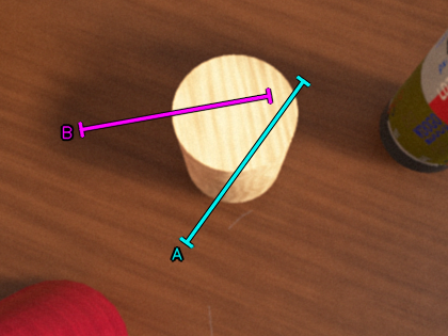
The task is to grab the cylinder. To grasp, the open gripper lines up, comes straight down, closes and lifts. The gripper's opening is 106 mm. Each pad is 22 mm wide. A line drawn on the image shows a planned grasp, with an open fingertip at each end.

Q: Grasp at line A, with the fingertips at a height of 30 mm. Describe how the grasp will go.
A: It's held firmly, and lifts cleanly.
